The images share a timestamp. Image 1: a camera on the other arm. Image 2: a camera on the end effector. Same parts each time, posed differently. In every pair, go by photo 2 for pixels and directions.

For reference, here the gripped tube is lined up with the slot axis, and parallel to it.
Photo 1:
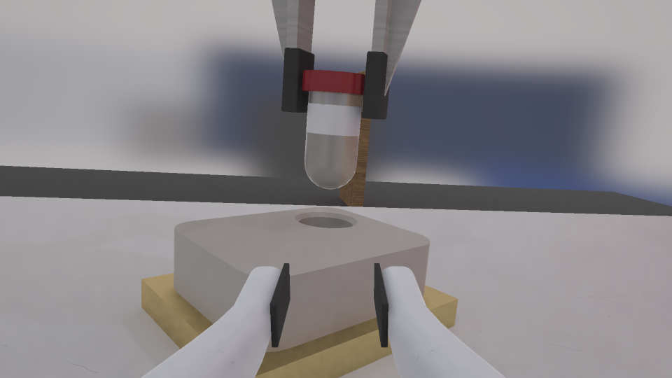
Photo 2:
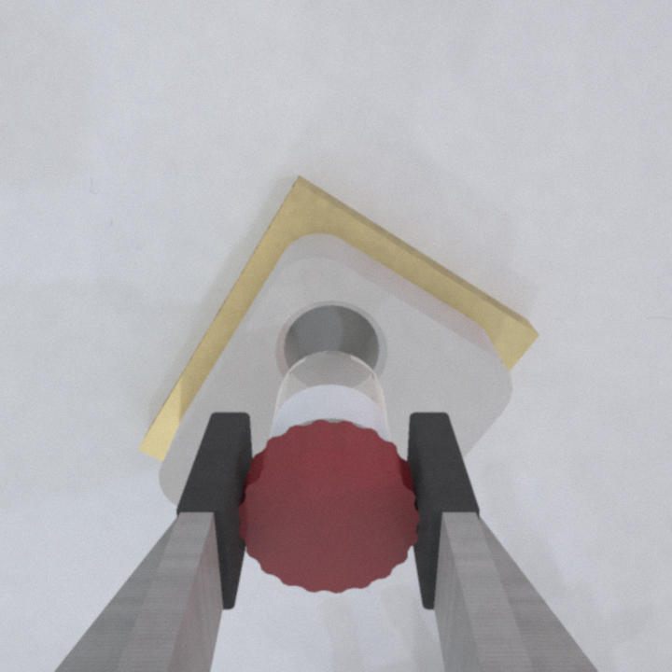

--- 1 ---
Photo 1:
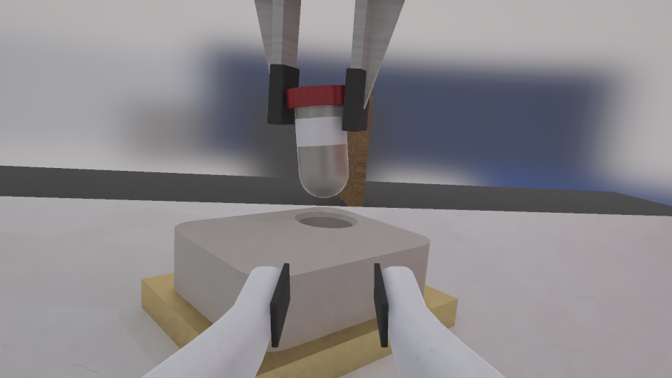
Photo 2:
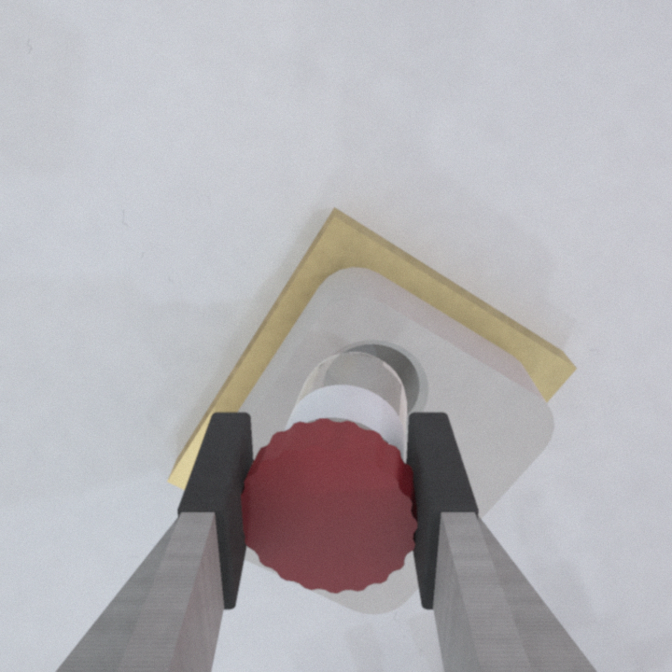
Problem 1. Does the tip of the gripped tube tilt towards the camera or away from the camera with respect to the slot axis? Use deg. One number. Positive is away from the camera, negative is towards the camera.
1
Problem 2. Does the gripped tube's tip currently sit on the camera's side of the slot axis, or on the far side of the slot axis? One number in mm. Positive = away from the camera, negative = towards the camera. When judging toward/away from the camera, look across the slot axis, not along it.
-8.1
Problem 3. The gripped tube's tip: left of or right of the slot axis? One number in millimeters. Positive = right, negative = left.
-2.8
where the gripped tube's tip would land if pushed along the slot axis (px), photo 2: [357, 364]
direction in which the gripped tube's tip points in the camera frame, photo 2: [0.14, -0.39, 0.91]
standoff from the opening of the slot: 8.7 mm

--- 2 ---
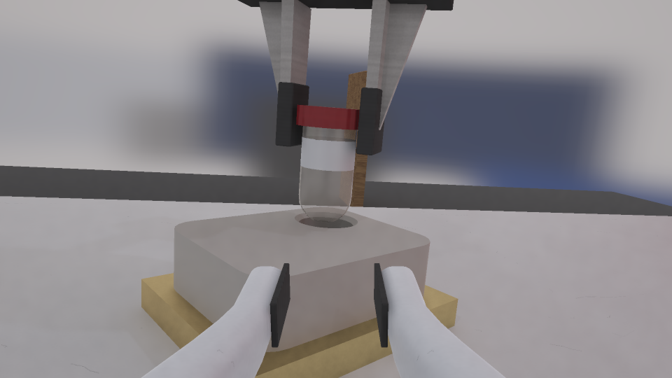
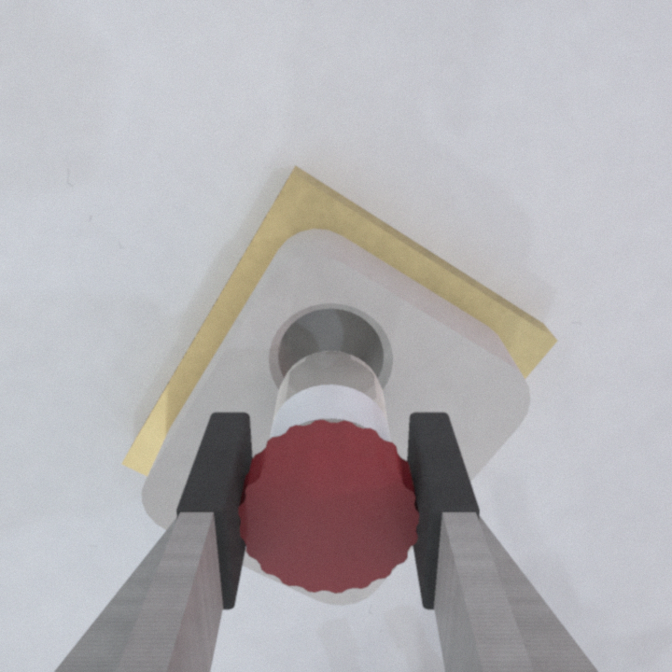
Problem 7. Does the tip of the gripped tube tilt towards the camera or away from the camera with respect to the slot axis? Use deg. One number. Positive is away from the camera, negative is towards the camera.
0
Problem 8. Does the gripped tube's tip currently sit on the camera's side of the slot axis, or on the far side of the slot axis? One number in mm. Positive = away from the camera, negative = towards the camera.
4.7
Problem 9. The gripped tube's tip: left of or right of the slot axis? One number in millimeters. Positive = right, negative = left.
0.1
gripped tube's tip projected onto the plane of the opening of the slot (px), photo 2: [331, 379]
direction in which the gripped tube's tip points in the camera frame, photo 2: [0.00, -0.40, 0.92]
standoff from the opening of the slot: 0.1 mm
